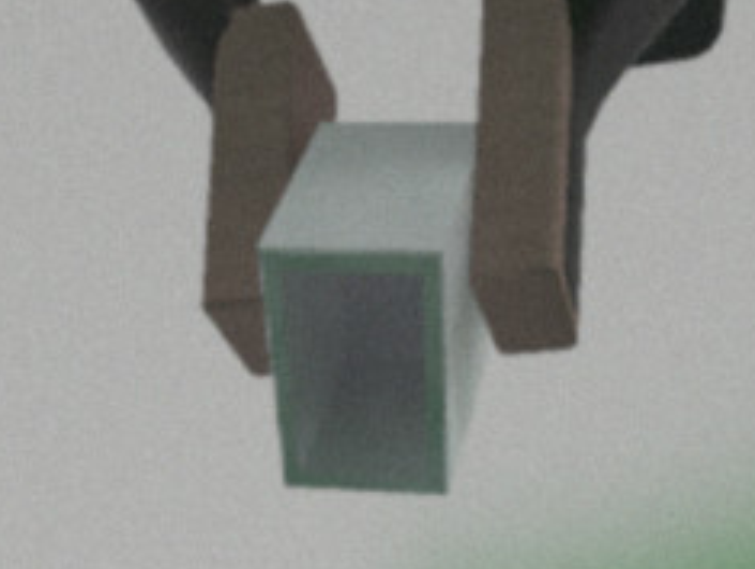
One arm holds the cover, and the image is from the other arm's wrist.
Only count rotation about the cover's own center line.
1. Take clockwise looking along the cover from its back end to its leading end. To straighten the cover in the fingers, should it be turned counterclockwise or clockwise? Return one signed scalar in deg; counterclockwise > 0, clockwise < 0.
-7

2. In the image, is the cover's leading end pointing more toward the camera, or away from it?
Toward

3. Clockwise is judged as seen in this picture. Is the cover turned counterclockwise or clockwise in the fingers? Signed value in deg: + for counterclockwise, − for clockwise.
-7
